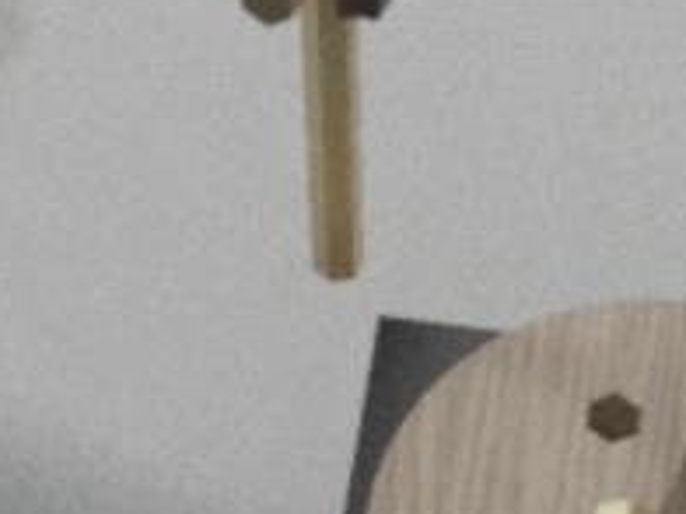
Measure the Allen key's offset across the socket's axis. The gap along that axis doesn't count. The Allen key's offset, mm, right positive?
-40.9 mm
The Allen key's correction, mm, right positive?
40.9 mm
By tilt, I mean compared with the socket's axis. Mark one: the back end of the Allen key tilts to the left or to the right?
left
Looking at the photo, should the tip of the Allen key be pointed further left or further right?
It should be pointed further left.
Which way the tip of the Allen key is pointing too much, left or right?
It points too much to the right.
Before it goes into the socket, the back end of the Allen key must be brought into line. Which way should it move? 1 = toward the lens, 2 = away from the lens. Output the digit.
1
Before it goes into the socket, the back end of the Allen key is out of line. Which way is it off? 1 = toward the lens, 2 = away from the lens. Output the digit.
2
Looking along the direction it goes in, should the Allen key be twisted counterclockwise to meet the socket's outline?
Yes.
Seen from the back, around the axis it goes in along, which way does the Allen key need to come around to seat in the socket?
Counterclockwise
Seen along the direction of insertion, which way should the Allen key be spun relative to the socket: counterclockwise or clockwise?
It should be spun counterclockwise.
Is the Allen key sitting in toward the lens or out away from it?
out
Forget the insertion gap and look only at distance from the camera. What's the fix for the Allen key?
Move it toward the camera.
